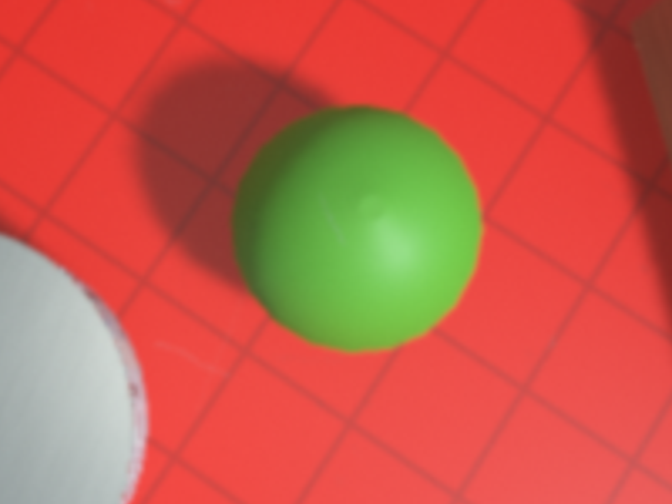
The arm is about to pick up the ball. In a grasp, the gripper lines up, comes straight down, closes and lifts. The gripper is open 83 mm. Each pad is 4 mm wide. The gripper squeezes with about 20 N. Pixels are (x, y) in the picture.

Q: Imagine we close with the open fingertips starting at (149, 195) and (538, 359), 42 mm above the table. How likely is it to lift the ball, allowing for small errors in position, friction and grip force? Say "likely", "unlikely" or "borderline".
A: borderline
